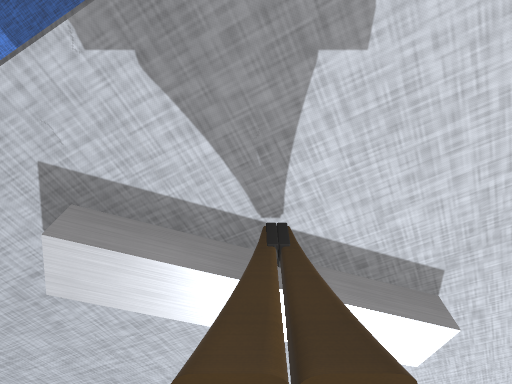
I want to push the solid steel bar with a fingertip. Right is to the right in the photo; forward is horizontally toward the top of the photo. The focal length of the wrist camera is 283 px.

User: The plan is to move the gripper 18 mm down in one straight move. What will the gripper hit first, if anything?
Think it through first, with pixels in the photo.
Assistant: Path of the gripper's tip: (276, 233) to (274, 212)
Height above the table: 9 mm to -9 mm
After 10 mm, a finger hits the table at (276, 211).
Answer: The table

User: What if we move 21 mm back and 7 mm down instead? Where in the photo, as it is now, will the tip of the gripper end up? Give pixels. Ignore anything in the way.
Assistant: (273, 254)
